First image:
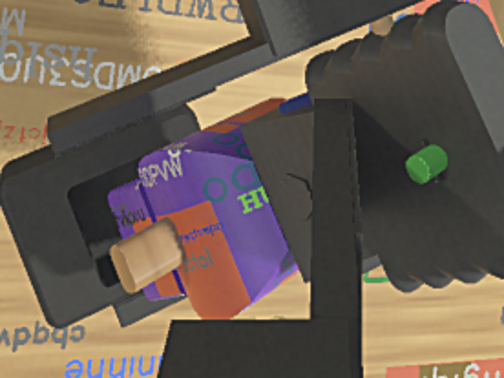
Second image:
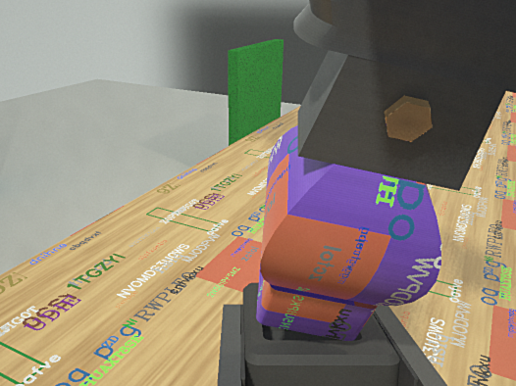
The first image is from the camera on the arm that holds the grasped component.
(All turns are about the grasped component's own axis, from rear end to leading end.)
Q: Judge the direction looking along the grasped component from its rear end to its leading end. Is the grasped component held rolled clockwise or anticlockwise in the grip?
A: Anticlockwise
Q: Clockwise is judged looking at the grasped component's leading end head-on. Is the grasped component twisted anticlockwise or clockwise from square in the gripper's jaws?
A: Clockwise
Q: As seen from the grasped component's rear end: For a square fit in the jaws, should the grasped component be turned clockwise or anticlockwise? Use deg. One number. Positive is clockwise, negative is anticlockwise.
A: 30.6
